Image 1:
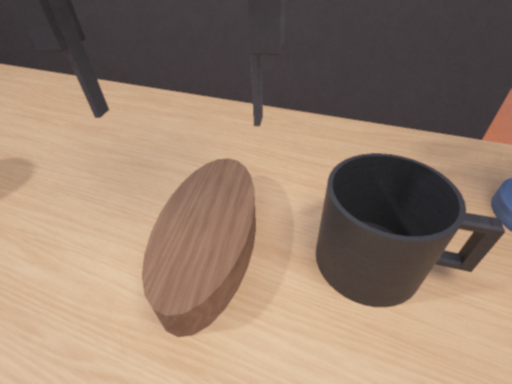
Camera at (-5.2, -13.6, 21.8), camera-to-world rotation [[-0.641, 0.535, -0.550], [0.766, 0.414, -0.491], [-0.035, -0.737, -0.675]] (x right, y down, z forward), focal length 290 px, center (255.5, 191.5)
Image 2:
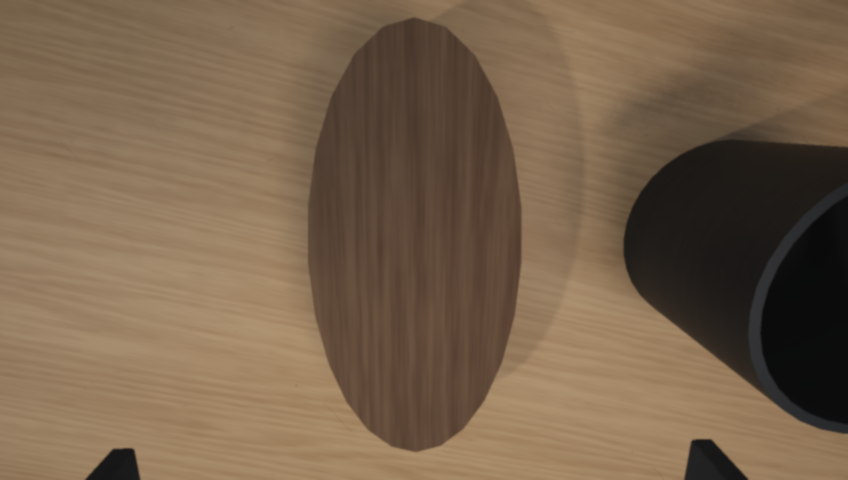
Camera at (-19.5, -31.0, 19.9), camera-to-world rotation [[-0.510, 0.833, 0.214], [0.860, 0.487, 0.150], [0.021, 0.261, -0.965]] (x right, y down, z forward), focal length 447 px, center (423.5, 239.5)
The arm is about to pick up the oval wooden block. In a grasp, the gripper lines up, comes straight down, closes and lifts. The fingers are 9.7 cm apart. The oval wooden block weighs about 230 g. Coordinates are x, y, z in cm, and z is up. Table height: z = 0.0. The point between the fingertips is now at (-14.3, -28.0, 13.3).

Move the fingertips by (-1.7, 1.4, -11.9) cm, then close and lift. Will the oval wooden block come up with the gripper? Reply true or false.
false

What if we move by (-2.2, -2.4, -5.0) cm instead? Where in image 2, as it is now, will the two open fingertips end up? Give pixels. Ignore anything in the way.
(195, 233) and (557, 231)

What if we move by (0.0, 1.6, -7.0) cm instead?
(311, 333) and (601, 330)

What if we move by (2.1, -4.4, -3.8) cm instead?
(32, 347) and (415, 343)

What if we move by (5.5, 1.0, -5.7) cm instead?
(208, 474) and (503, 469)
